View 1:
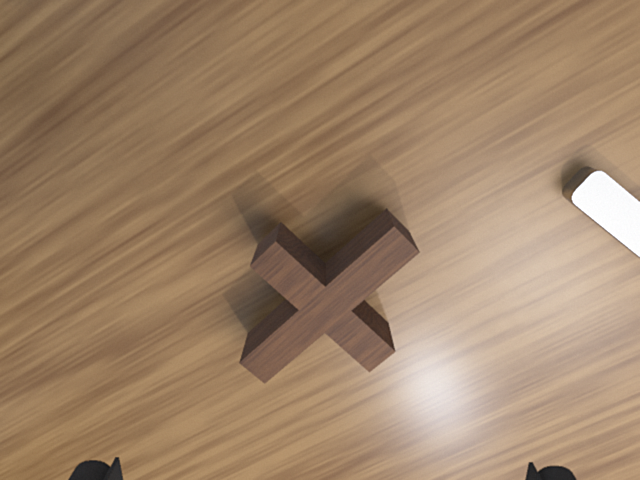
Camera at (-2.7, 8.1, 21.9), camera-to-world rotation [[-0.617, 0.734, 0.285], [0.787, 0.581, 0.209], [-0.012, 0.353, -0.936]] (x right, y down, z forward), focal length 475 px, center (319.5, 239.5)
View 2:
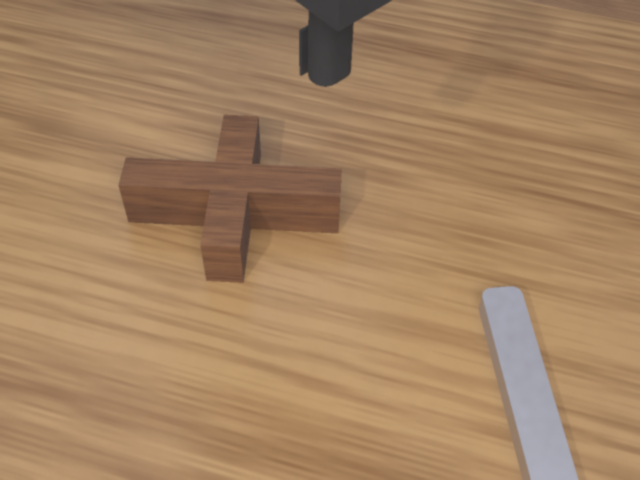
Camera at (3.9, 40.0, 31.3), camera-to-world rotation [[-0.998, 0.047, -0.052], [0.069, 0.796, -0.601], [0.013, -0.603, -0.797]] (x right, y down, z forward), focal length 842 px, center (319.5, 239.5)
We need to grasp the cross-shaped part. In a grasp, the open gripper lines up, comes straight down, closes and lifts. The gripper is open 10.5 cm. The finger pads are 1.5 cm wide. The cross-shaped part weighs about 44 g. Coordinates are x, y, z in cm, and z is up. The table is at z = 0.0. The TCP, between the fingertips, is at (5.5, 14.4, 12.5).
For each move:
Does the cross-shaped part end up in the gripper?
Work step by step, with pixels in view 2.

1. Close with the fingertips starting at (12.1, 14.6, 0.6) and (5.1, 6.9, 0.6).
Open fingertips: (96, 211) and (246, 90)
Their height above the table: 0.6 cm
Way in: clear.
The fingers overlap it by 2.1 cm from their tips.
They only catch its edge, so the first finger pushes it aside.
Answer: No.
